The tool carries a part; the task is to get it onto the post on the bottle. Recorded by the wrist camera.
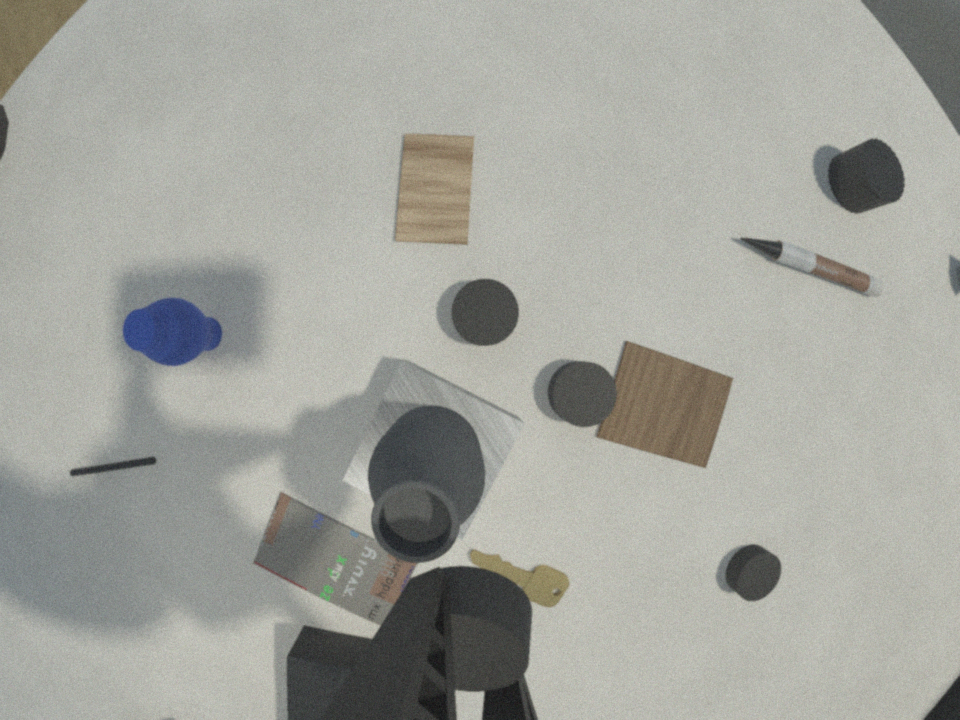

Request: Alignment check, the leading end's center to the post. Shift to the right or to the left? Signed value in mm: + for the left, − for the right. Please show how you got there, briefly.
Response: Leading end at [469, 608], post at [414, 523]
Gap along the axis ≈ 12.6 mm
Pushed straight on, it lands at [468, 583]
Its miss has a component of 57.8 px to the right
Scale that way ≈ 4.31 px/mm
Offset = 57.8 / 4.31 = 13.4 mm
Final answer: 13.4
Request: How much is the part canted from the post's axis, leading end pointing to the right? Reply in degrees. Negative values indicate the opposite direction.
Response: 8
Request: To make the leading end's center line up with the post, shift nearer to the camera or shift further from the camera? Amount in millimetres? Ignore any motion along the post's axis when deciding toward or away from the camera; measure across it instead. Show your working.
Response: Leading end at [469, 608], post at [414, 523]
Gap along the axis ≈ 12.6 mm
Pushed straight on, it lands at [468, 583]
Its miss has a component of 55.6 px further from the camera
Scale that way ≈ 3.87 px/mm
Offset = 55.6 / 3.87 = 14.4 mm
Final answer: nearer, 14.4 mm
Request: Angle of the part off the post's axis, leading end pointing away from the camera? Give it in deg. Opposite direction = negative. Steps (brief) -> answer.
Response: Leading end at [469, 608]
10 mm back along its center line: [462, 644]
If it were straight, that would be at [471, 632]
The difference has a component of 14.2 px further from the camera
At about 4.07 px/mm, that's 14.2 / 4.07 = 3.5 mm
Its back end leans asin(3.5 / 10) = 20° that way, so its leading end points nearer to the camera
Final answer: -20
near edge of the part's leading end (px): [472, 565]
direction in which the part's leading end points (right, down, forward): [0.12, -0.35, 0.93]
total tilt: 22 degrees
